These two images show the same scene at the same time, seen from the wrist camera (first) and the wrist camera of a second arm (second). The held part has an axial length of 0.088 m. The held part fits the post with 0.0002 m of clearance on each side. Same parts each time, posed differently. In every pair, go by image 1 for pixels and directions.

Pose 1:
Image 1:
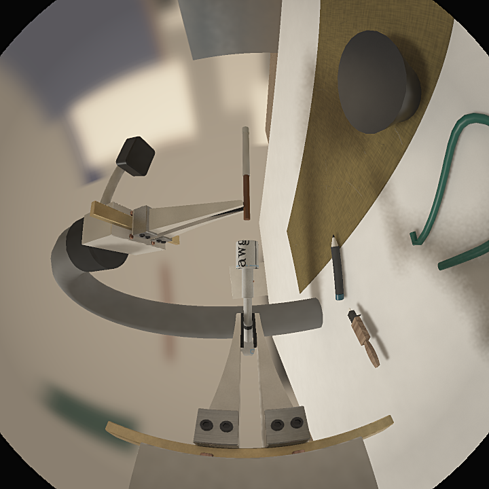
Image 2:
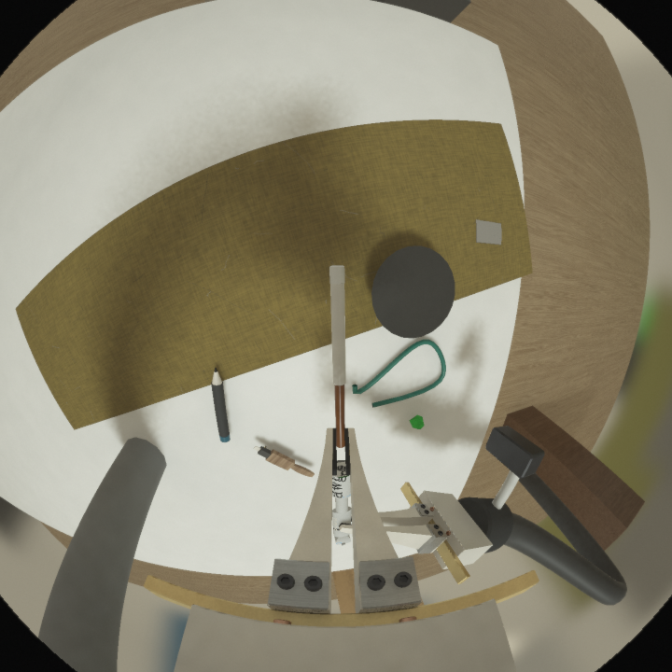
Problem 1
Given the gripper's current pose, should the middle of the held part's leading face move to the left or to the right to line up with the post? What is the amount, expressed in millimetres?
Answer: 0.0 mm

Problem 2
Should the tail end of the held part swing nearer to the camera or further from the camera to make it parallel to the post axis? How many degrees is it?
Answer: 0°

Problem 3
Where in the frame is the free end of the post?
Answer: (246, 219)

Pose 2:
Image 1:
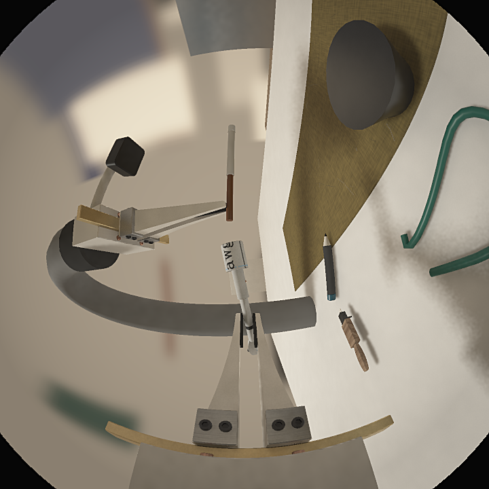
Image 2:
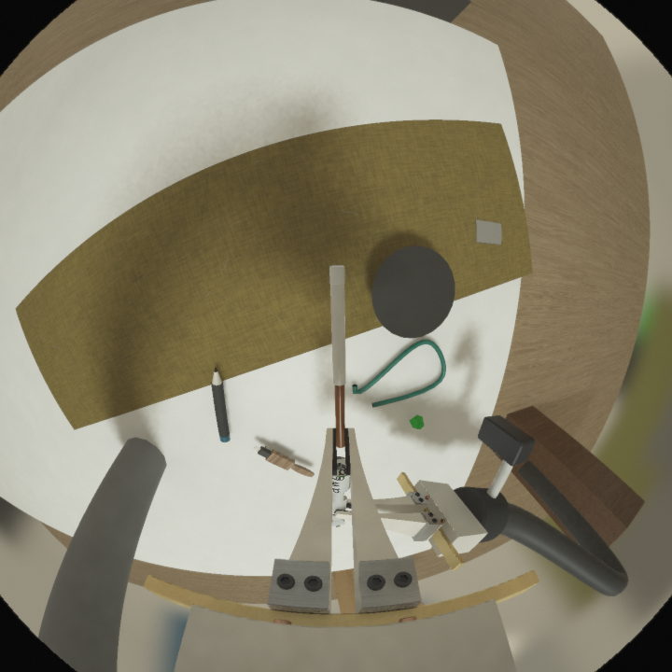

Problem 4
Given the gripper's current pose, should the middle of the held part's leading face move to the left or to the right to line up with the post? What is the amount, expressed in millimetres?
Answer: 1.8 mm left

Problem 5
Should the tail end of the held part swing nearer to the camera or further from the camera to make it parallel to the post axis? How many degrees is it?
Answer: 1° further

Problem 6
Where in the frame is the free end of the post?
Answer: (229, 220)
